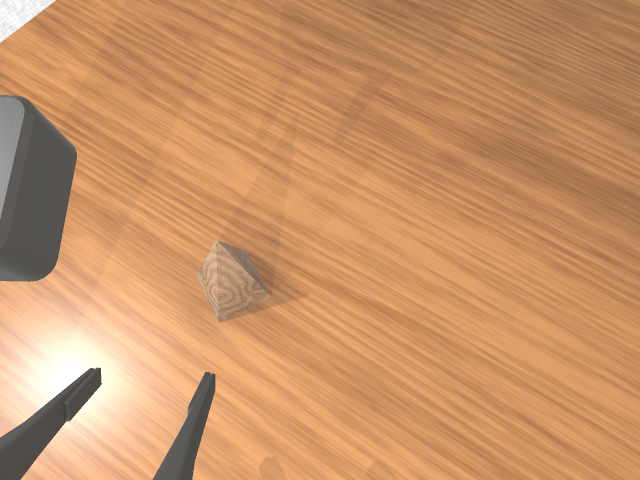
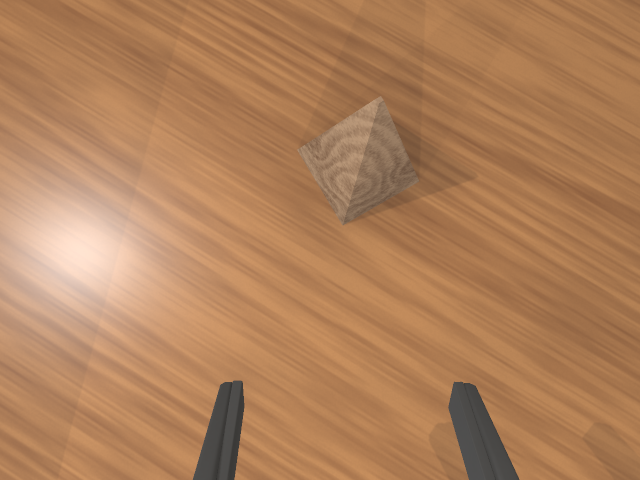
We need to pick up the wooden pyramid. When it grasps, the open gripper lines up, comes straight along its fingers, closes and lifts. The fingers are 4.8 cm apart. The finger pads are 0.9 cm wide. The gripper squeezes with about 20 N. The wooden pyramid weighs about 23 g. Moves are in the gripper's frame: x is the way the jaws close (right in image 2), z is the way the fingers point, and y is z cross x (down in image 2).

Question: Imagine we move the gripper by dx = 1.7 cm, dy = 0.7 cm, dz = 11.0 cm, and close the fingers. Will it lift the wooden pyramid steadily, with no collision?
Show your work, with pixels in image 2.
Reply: Open fingertips: [314, 204] and [428, 206]
Their height above the table: 1.2 cm
Way in: clear.
The fingers overlap it by 0.4 cm from their tips.
They meet a corner or a slope.
That's too steep for friction to hold.
Answer: No

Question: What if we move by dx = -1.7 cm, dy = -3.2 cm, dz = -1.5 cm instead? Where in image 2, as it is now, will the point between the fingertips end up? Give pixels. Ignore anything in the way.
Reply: [267, 328]

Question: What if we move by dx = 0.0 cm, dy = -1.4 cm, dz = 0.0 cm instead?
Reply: [350, 346]

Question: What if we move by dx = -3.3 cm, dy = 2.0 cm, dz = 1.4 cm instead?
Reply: [220, 406]

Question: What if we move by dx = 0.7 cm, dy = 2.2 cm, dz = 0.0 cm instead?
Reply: [371, 453]
